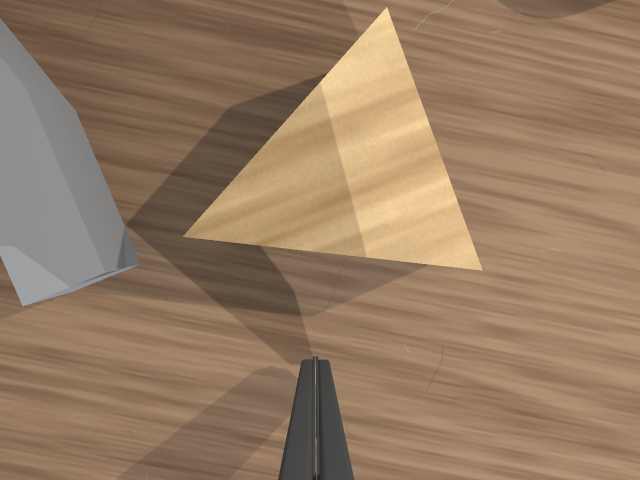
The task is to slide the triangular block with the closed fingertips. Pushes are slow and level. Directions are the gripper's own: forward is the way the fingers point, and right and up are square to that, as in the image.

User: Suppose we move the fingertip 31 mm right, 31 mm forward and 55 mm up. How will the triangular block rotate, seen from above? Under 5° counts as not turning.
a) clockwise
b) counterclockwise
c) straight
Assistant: b
